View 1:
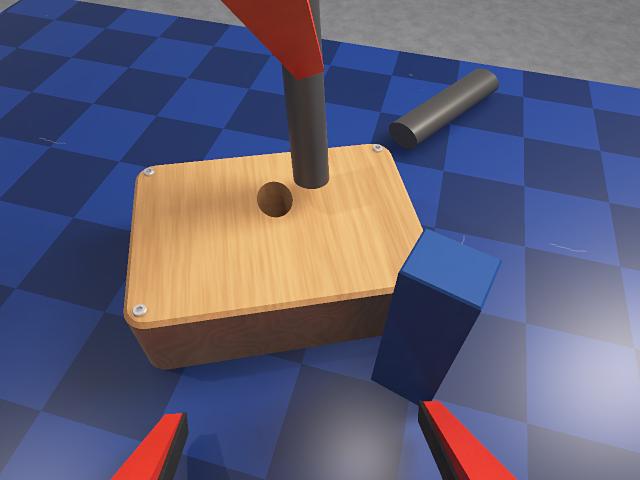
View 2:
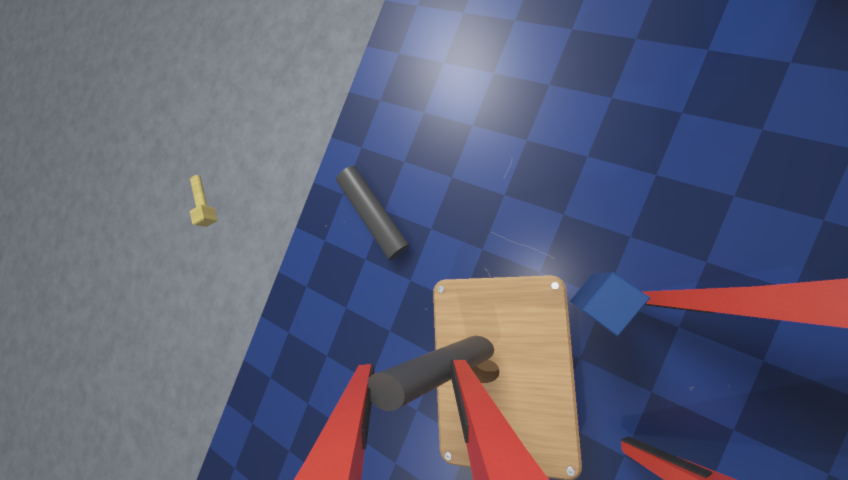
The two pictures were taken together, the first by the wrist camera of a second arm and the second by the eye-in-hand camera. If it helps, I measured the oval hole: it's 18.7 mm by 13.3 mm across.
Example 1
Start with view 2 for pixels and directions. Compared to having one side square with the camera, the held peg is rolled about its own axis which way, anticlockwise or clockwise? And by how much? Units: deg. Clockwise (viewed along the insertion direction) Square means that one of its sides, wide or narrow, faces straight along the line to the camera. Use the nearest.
clockwise, 25°

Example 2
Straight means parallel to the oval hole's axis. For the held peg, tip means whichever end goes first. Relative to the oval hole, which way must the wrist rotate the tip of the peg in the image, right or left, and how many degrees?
Left, 17 degrees

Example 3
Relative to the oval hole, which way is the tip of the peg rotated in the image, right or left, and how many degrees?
Right, 17 degrees

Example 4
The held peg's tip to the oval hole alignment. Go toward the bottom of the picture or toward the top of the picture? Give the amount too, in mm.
down, 14 mm

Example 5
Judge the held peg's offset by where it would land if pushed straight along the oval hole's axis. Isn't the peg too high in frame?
Yes

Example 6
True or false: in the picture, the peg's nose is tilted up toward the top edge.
True

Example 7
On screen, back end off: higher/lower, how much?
Lower, 3°

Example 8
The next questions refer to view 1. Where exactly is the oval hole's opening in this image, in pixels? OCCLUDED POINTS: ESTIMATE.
[274, 198]

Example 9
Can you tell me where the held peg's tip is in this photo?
[311, 177]

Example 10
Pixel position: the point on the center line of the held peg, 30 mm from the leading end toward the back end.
[304, 94]

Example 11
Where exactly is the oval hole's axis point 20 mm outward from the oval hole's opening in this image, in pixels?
[271, 157]

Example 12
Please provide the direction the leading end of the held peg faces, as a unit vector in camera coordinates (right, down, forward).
[0.06, 0.82, 0.56]

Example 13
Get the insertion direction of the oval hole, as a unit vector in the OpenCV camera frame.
[-0.02, 0.63, 0.77]

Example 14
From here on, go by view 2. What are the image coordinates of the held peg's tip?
[478, 348]

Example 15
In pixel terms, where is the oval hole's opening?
[482, 370]

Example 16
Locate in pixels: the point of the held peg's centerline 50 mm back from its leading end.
[424, 373]

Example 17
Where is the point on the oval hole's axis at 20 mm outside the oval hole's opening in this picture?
[476, 380]

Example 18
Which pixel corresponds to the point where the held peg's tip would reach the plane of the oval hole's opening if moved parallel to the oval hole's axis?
[480, 345]

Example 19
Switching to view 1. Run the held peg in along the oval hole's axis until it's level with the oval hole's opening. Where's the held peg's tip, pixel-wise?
[311, 194]

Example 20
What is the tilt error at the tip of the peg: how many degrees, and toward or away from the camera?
17° toward the camera

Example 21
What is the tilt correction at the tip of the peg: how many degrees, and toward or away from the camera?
17° away from the camera
